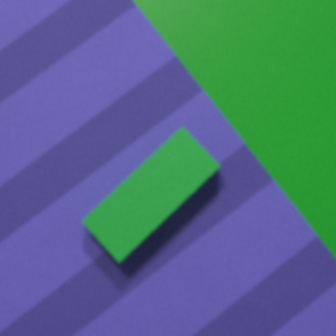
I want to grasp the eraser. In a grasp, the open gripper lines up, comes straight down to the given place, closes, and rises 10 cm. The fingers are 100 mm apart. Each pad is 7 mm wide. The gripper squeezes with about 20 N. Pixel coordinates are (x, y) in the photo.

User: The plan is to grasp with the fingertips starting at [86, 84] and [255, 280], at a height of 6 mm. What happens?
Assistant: It's held firmly, and lifts cleanly.
